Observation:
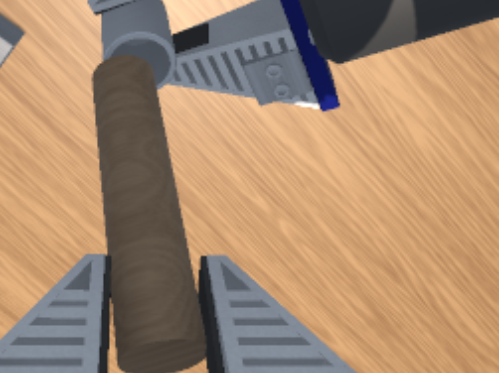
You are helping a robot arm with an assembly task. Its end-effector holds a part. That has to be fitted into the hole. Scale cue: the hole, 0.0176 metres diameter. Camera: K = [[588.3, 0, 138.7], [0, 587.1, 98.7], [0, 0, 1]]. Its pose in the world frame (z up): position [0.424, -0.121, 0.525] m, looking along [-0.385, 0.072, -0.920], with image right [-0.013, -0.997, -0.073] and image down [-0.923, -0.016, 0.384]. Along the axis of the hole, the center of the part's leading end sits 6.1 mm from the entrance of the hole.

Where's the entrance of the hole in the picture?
(139, 65)
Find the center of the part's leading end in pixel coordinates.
(123, 78)
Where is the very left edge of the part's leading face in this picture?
(92, 82)
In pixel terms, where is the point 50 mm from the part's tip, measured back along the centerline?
(145, 237)
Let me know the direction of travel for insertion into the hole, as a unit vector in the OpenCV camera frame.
[-0.06, -0.59, 0.81]
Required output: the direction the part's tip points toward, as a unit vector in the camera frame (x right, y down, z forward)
[-0.12, -0.71, 0.69]
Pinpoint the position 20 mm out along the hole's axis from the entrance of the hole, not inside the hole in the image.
(144, 107)
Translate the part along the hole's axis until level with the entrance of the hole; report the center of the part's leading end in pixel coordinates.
(122, 66)
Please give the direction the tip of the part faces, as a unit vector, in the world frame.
[0.40, 0.18, -0.90]
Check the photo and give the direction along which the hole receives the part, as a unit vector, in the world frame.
[0.23, 0.13, -0.96]
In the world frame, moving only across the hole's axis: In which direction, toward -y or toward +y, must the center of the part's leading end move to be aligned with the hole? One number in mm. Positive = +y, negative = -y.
-5
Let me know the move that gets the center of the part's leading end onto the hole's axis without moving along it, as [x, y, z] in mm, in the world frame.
[0.2, -4.9, -0.6]
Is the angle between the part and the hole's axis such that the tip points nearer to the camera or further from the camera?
Nearer
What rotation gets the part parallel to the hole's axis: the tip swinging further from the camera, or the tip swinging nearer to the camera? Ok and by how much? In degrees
Further, 10°
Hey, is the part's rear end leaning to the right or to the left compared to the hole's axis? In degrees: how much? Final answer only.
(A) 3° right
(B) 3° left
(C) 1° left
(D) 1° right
A
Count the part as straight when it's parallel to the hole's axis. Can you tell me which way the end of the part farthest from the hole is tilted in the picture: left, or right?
Right
